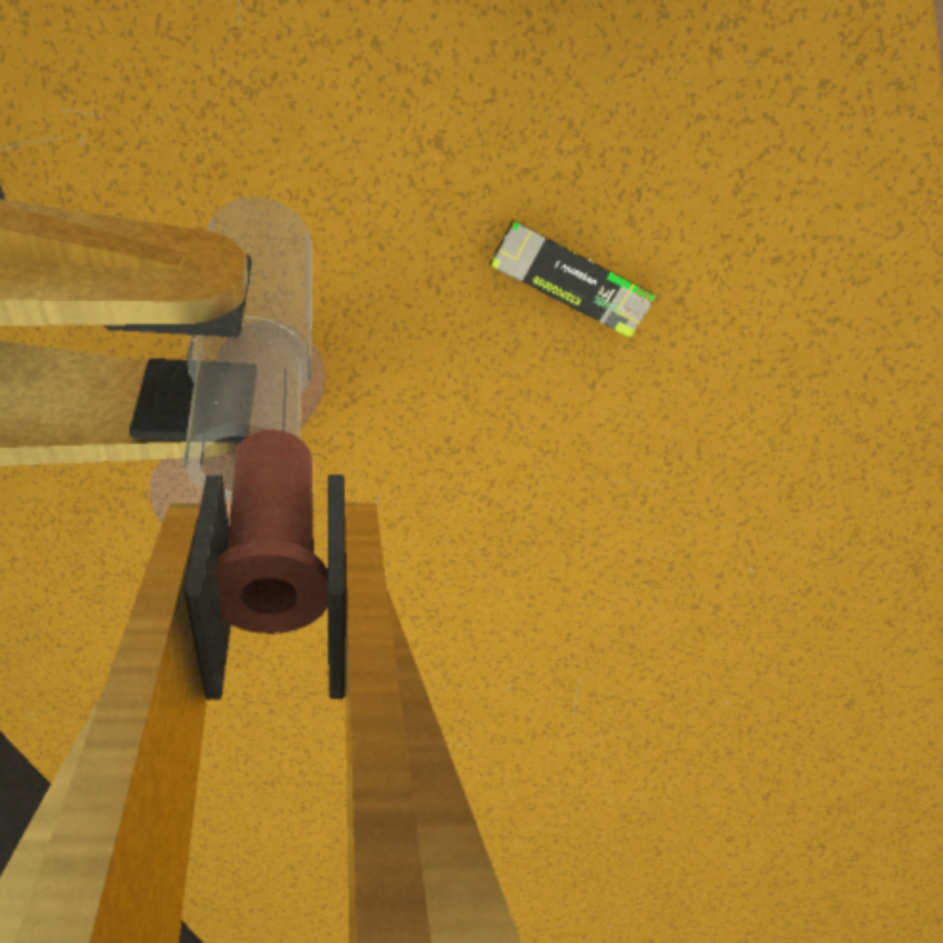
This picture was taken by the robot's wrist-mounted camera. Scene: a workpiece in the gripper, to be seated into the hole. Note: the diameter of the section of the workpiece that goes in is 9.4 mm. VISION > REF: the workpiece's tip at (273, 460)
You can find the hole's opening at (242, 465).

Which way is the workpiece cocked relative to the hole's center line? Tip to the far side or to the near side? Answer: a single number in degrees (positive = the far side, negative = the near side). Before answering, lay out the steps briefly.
Tip at (273, 460)
20 mm back along its center line: (269, 585)
If it were straight, that would be at (267, 598)
The difference has a component of 12.3 px to the near side
At about 5.27 px/mm, that's 12.3 / 5.27 = 2.3 mm
Its tail end leans asin(2.3 / 20) = 7° that way, so its tip points to the far side
Final answer: 7
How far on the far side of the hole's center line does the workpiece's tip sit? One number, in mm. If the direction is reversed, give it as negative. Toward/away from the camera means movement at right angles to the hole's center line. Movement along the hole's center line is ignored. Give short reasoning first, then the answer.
Tip at (273, 460), hole at (242, 465)
Gap along the axis ≈ 2.8 mm
Pushed straight in, it lands at (274, 444)
Its miss has a component of 23.6 px to the near side
Scale that way ≈ 5.52 px/mm
Offset = 23.6 / 5.52 = 4.3 mm
Final answer: -4.3
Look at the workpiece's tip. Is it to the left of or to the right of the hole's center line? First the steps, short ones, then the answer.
Tip at (273, 460), hole at (242, 465)
Gap along the axis ≈ 2.8 mm
Pushed straight in, it lands at (274, 444)
Its miss has a component of 30.8 px right
Scale that way ≈ 8.01 px/mm
Offset = 30.8 / 8.01 = 3.8 mm
Final answer: Right
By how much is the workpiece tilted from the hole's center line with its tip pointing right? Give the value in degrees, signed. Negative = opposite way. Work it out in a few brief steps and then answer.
Tip at (273, 460)
20 mm back along its center line: (269, 585)
If it were straight, that would be at (267, 598)
The difference has a component of 0.8 px right
At about 9.57 px/mm, that's 0.8 / 9.57 = 0.1 mm
Its tail end leans asin(0.1 / 20) = 0° that way
Final answer: 0
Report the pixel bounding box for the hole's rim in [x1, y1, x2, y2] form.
[200, 435, 283, 492]
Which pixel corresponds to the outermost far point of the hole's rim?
(241, 492)
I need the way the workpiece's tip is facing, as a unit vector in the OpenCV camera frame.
[-0.05, -0.73, 0.68]
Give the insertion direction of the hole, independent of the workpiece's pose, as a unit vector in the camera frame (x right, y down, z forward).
[-0.03, -0.80, 0.59]
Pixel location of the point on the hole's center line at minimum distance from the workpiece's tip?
(241, 481)
